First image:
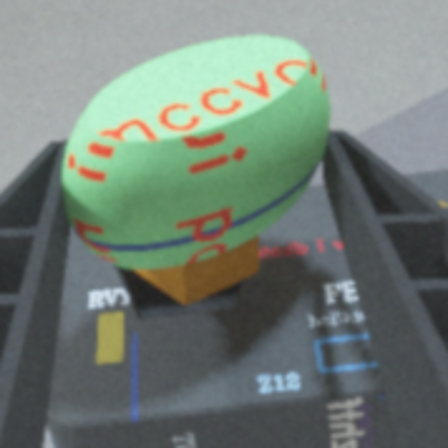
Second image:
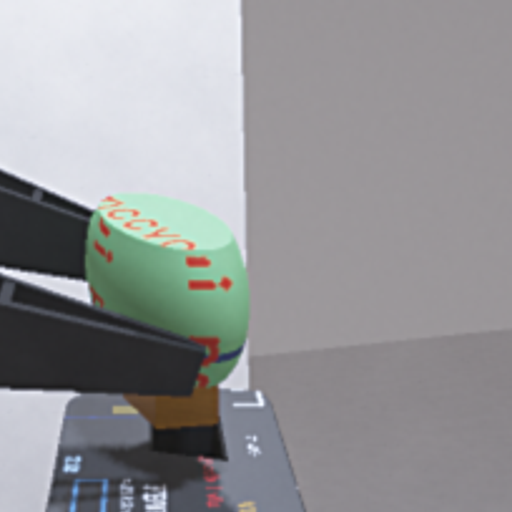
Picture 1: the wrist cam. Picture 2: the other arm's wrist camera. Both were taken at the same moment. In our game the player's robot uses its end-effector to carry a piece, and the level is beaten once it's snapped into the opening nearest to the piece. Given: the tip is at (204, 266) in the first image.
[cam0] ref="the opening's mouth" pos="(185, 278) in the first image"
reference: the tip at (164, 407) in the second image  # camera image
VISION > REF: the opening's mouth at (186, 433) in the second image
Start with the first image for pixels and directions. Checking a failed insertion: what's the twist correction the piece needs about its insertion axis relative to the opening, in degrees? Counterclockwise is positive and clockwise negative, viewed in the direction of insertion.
-27.5°
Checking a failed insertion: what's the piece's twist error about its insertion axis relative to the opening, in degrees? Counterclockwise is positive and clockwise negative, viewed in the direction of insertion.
27.5°
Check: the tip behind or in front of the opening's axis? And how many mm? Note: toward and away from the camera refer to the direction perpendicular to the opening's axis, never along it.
4.1 mm in front
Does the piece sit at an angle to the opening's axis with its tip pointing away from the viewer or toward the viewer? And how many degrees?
0.7° away
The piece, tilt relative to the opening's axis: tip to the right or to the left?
Left
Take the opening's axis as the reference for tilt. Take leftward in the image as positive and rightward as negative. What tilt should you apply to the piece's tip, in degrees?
-6.4°
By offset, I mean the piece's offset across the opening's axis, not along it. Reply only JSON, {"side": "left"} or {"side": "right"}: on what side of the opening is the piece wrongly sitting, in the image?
{"side": "right"}
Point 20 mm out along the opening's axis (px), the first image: (166, 180)
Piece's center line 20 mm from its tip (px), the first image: (202, 161)
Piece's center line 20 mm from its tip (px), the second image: (163, 296)
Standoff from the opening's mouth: 6.3 mm
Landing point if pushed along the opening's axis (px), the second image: (164, 441)
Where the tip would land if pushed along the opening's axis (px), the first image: (210, 296)
